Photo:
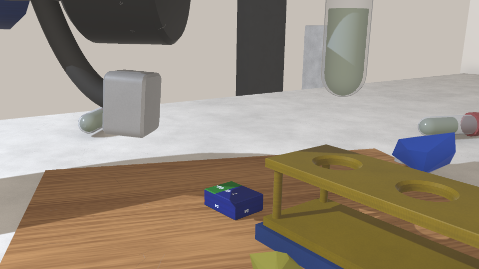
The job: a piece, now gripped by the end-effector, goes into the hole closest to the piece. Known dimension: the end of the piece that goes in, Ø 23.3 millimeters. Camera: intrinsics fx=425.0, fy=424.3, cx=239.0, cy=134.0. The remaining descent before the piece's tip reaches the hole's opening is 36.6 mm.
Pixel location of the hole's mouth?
(337,162)
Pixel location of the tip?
(341,96)
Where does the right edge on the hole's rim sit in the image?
(359,164)
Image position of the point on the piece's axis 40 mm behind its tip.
(347,18)
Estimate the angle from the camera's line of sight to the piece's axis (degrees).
82 degrees
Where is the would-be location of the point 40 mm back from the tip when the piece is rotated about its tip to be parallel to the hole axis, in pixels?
(347,18)
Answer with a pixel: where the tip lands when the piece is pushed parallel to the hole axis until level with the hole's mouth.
(336,162)
